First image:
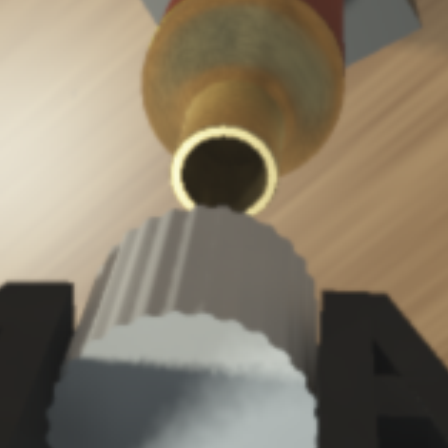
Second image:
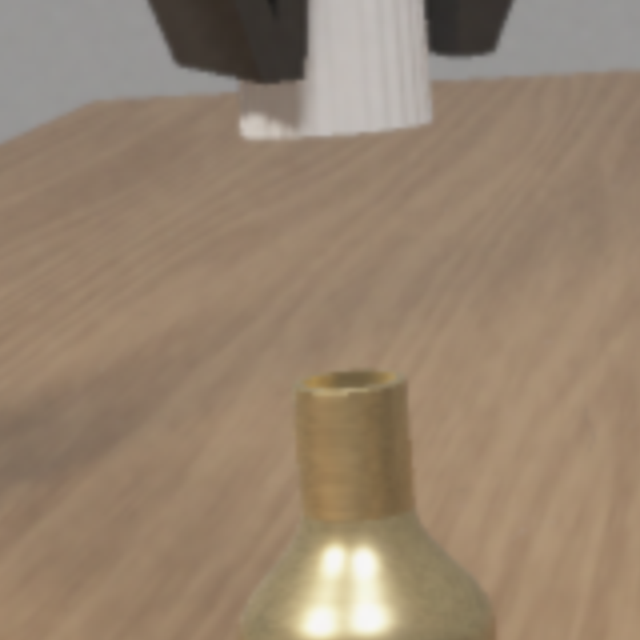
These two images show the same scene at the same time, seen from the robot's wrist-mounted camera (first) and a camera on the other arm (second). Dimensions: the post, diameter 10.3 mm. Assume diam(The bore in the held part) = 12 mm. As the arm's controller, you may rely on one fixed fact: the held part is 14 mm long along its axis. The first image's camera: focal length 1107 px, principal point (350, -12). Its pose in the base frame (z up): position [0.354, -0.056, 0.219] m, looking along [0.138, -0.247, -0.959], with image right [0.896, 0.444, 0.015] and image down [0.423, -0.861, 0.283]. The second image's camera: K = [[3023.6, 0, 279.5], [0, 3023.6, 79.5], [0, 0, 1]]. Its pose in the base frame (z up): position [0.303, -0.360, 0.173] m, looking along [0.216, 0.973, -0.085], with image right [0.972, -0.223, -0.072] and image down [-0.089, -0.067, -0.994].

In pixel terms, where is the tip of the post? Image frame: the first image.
(224, 175)

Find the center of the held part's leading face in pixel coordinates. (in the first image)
(205, 308)

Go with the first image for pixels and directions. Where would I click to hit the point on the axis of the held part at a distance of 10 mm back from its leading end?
(191, 389)

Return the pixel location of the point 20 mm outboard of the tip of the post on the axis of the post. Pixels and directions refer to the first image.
(199, 291)

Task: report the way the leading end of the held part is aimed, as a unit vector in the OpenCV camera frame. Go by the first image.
[-0.03, -0.25, 0.97]

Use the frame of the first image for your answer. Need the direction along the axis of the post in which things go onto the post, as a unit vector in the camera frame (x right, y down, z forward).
[-0.01, -0.28, 0.96]

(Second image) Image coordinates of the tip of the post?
(348, 379)

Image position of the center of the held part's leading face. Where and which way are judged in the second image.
(337, 128)

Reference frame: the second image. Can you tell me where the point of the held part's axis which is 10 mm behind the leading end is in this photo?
(328, 15)

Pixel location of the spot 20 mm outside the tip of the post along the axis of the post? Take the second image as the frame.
(332, 156)

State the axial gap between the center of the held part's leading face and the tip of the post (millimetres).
22.4 mm

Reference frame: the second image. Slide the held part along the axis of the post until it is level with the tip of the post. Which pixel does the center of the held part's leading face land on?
(354, 378)

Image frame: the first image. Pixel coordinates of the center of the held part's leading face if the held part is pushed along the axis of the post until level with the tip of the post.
(231, 175)

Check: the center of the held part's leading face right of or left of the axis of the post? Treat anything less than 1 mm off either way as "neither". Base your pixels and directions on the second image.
neither
